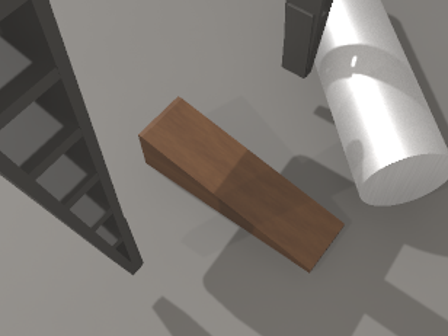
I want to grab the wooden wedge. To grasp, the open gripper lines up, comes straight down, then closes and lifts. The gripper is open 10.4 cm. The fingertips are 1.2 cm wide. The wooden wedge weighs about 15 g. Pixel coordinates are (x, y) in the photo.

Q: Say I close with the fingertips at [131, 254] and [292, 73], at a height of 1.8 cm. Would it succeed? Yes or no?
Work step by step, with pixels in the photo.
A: Way in: clear.
Between the pads: nothing. They close 0.3 cm short of it.
Answer: No
